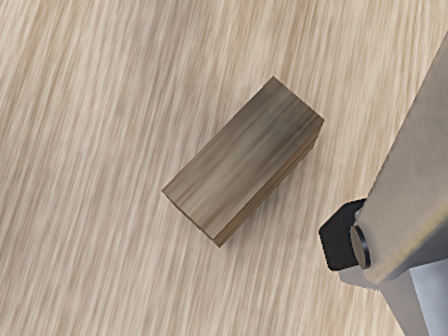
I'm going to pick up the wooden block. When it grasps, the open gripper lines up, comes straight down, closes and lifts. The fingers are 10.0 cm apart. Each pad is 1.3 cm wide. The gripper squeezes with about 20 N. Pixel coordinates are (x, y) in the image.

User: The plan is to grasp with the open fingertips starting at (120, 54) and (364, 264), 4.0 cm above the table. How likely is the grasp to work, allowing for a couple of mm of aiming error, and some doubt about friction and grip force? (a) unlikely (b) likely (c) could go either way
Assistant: a
